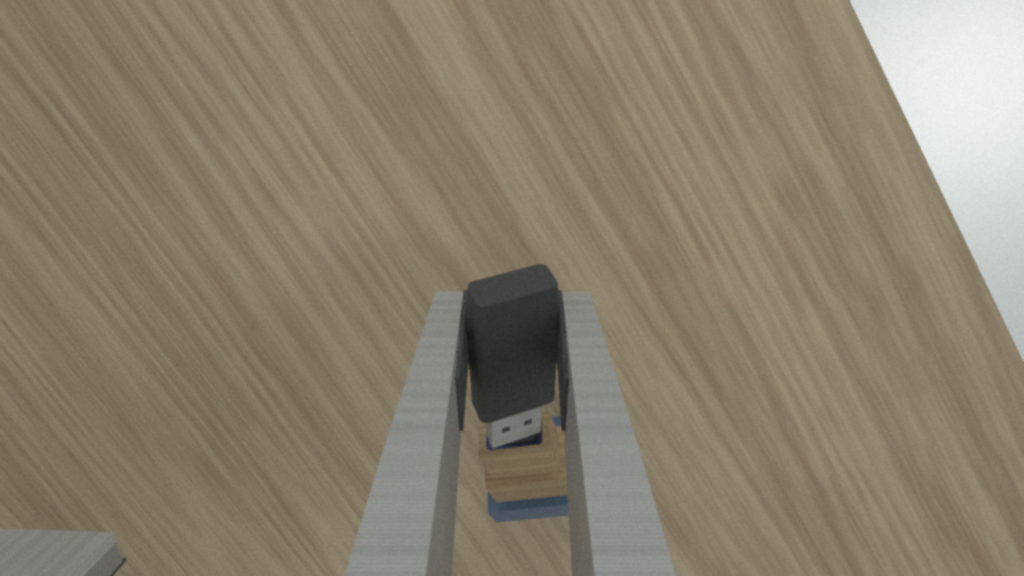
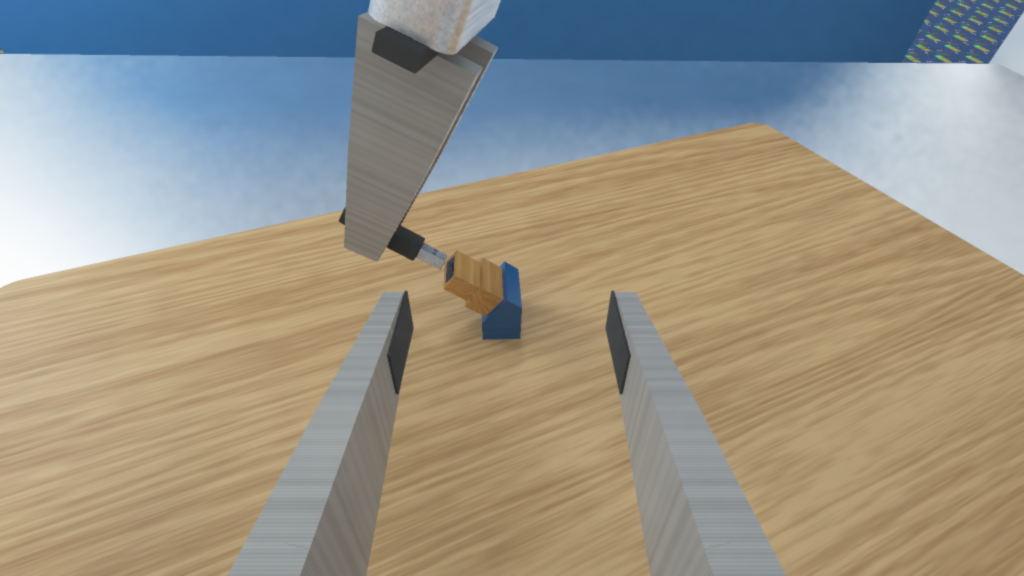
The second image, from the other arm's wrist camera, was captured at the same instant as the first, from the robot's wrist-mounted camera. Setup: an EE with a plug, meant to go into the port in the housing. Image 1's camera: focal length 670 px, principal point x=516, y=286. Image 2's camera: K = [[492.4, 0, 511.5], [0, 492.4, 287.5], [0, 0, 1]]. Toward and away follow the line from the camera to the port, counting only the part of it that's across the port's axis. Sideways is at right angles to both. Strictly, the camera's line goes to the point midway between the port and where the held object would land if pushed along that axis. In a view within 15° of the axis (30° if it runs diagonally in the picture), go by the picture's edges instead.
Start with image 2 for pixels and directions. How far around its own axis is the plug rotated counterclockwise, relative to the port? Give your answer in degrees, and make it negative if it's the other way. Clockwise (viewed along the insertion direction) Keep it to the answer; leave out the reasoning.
+22

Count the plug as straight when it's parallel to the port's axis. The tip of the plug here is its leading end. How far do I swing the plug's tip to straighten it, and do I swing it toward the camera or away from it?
17°, away from the camera

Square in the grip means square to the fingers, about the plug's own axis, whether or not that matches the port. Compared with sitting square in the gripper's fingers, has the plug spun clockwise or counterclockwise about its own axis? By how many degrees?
22° counterclockwise

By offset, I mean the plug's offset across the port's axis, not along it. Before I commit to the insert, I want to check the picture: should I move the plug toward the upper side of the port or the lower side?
Move it toward the lower side in the picture.

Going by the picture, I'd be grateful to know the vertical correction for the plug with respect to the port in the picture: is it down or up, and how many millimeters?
Down, 1.5 mm
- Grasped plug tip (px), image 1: x=513, y=432
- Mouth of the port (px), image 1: x=513, y=435
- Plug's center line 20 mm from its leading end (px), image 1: x=513, y=377
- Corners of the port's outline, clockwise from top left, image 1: x=489, y=428, x=538, y=422, x=539, y=441, x=488, y=447
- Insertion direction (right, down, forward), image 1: [0.23, 0.58, 0.78]
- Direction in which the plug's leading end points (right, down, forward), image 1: [0.00, 0.73, 0.68]
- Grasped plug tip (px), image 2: x=444, y=262
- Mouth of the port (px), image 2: x=450, y=269
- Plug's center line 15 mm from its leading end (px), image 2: x=413, y=246
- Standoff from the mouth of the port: 4.1 mm
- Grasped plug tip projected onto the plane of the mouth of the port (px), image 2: x=451, y=266
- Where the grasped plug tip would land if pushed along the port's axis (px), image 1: x=517, y=439
